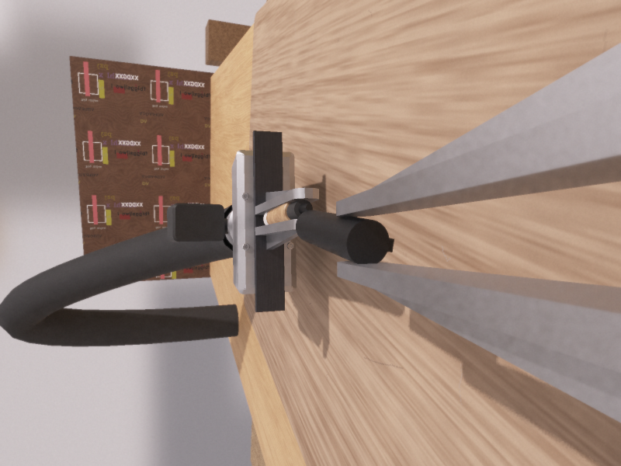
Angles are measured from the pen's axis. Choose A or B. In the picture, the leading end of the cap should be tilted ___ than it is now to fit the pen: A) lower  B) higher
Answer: A
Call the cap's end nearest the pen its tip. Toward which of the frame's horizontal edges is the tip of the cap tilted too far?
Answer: Toward the top edge
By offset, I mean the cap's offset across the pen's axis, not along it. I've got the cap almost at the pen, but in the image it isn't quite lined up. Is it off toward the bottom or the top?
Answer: bottom
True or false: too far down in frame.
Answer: True
